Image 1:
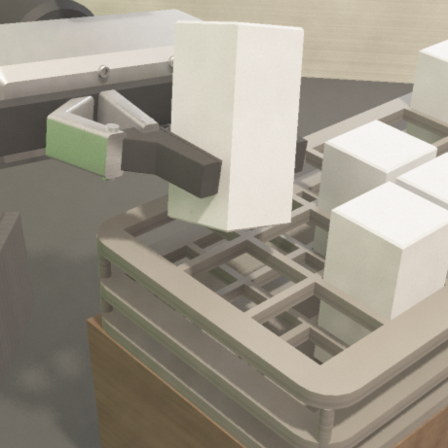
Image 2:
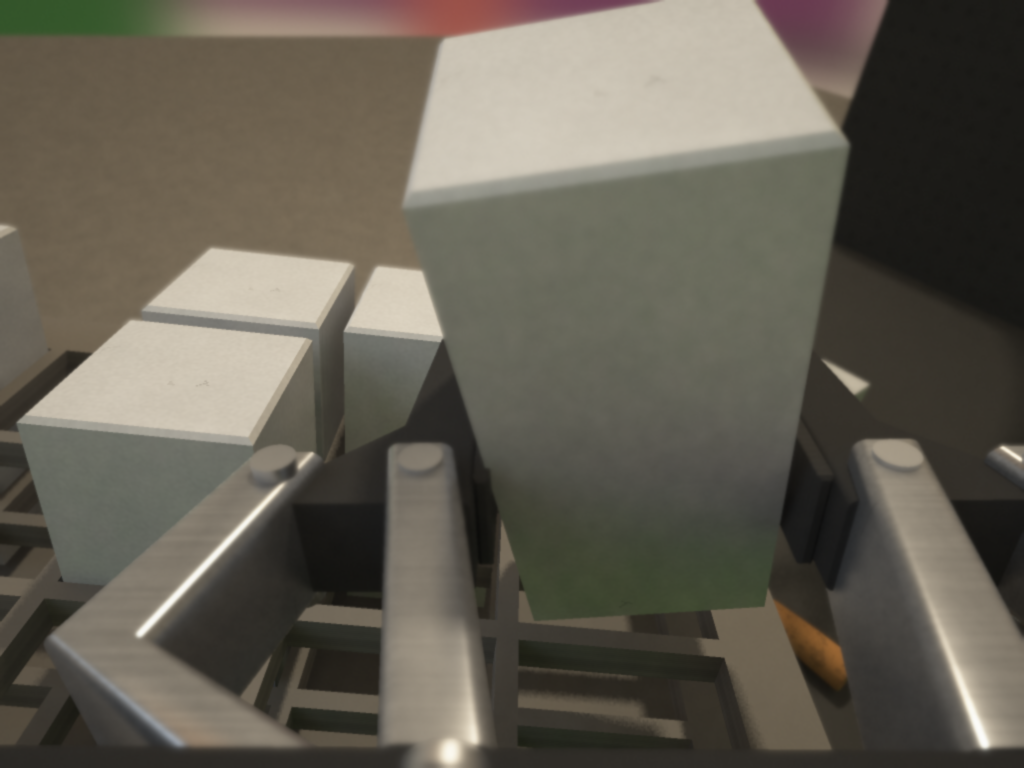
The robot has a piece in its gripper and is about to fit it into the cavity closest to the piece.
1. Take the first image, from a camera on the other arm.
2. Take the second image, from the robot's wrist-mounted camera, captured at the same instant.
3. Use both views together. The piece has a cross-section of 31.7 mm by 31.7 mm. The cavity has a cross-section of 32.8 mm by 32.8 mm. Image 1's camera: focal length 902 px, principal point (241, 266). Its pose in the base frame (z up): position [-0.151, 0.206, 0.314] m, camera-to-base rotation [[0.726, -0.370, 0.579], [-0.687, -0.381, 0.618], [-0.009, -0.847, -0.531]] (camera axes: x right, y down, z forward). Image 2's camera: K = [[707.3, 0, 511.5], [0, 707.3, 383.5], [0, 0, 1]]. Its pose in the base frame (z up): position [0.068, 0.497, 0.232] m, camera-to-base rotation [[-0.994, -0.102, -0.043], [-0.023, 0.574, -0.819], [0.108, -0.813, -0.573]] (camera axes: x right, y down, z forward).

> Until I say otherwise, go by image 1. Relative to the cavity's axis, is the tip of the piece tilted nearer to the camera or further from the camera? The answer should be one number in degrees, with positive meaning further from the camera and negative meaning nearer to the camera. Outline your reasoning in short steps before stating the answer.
If it were straight, the piece would be seen about 58° from end-on
It's seen about 79° from end-on
Its back end leans 79 - 58 = 21° further from the camera, so its tip points nearer to the camera
Answer: -21

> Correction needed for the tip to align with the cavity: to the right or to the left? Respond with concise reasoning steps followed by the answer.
Tip at (228, 220), cavity at (245, 274)
Gap along the axis ≈ 18.1 mm
Pushed straight in, it lands at (227, 261)
Its miss has a component of 19.0 px to the left
Scale that way ≈ 2.68 px/mm
Offset = 19.0 / 2.68 = 7.1 mm
Answer: Right

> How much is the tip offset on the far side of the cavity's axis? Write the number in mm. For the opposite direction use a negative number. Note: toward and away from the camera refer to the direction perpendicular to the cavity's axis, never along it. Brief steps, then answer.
Image 1: tip at (228, 220), cavity at (245, 274)
Image 2: tip at (635, 520), cavity at (609, 557)
Let g be the gap along the axis, d the offset away from image 1's camera, and s the offset to the right in image 1
s ≈ -7.1 mm
In image 1 it looks 19.0 mm out along the axis: 0.81 g + 0.58 d + 0.01 s = 19.0
In image 2 it looks 6.6 mm out along the axis: 0.74 g - 0.59 d + 0.33 s = 6.6
Solving: g = 18.1 mm, d = 7.6 mm
Answer: +7.6

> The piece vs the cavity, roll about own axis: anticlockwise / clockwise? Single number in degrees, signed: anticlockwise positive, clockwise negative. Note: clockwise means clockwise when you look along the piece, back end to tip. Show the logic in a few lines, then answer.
Across its tip, its midline runs from (198, 224) to (258, 217)
Matched to the cavity, that would run from (198, 224) to (257, 217)
So it's rolled about 0°
Answer: 0
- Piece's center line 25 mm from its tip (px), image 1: (232, 152)
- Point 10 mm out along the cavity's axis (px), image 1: (246, 251)
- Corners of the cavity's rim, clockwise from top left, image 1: (182, 270), (247, 239), (308, 277), (243, 312)
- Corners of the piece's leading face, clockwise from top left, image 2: (538, 453), (716, 436), (756, 604), (540, 617)
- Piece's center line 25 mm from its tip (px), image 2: (626, 414)
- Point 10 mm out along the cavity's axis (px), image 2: (619, 515)
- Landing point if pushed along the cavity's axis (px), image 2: (613, 601)

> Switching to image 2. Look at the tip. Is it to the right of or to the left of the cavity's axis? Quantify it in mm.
2.6 mm right

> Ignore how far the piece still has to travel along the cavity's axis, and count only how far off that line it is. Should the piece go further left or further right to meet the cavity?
left
